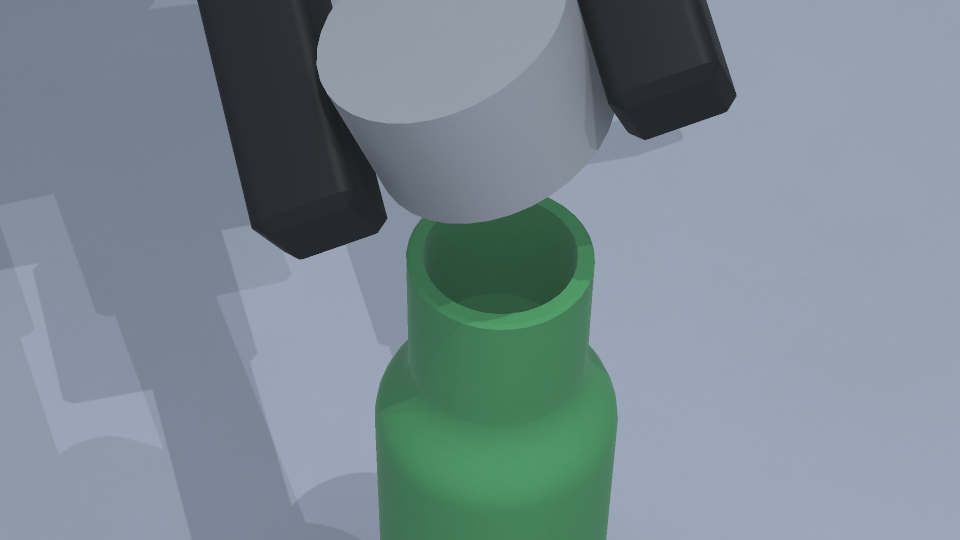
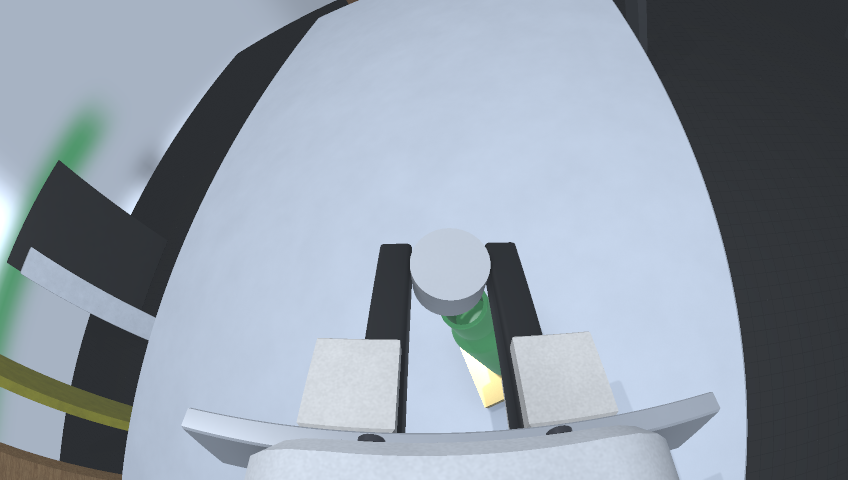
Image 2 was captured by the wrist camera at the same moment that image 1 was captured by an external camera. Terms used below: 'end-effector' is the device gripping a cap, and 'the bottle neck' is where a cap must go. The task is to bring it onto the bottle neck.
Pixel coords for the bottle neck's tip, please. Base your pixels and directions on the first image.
(500, 254)
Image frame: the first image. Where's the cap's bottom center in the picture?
(495, 124)
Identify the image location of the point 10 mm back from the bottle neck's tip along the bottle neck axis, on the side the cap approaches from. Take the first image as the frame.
(502, 191)
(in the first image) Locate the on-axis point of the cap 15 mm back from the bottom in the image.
(441, 24)
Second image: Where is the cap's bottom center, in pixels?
(448, 282)
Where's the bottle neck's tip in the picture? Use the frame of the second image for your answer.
(463, 305)
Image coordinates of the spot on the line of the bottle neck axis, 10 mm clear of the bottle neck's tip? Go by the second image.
(455, 296)
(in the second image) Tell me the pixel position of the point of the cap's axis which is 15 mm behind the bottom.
(450, 263)
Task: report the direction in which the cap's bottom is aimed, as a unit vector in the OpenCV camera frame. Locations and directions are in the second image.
[0.01, 0.50, 0.87]
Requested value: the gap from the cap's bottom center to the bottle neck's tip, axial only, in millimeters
21.2 mm
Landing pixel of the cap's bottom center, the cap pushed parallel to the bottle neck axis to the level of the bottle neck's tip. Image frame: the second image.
(465, 302)
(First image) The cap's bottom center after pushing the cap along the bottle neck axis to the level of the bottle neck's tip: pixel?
(492, 261)
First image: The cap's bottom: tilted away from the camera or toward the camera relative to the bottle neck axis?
Away
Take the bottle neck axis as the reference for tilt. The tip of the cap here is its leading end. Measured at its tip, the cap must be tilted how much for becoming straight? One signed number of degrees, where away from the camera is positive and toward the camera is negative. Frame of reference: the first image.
-2°
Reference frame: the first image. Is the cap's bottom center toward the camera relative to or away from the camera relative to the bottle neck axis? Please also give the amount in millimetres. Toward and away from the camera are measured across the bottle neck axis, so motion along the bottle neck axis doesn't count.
Toward, 1.1 mm
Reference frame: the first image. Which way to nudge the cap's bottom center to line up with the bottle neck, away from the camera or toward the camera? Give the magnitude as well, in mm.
Away, 1.1 mm
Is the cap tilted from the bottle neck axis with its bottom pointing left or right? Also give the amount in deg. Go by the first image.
Right, 21°
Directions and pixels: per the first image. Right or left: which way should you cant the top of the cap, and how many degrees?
Right, 21 degrees
